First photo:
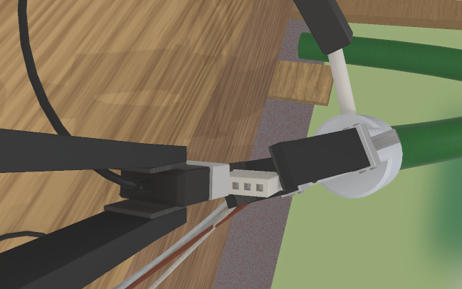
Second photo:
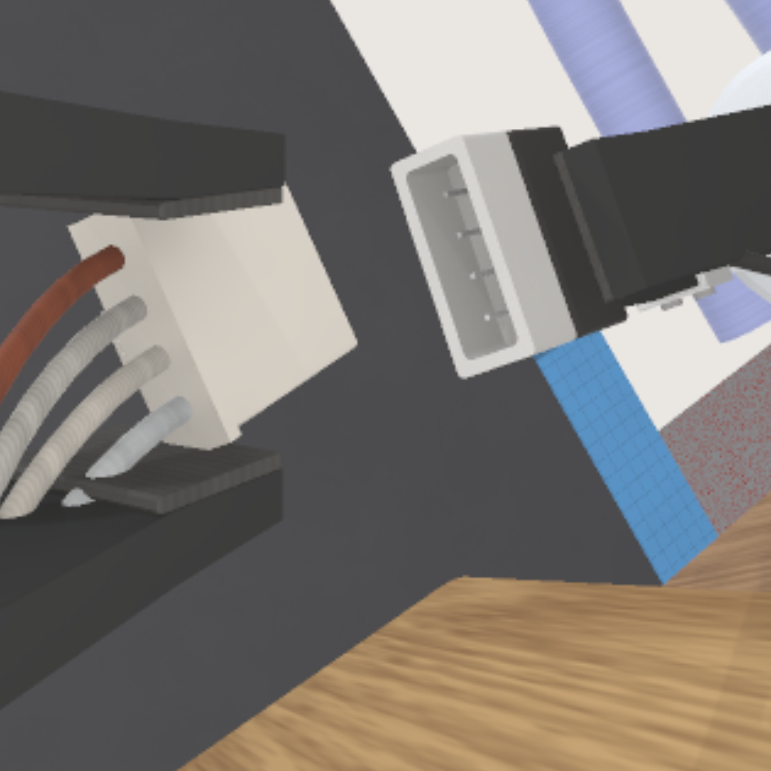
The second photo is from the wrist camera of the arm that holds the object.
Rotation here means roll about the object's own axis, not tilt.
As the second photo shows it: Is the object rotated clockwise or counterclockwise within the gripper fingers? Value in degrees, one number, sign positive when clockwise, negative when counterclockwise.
-23
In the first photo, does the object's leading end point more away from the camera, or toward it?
Toward
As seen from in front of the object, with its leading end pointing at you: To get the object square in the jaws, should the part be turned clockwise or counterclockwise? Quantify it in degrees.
Counterclockwise, 23°
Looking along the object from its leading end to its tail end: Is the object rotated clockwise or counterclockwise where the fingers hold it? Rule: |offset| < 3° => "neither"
Clockwise
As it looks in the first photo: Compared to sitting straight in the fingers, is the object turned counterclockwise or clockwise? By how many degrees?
Clockwise, 23°
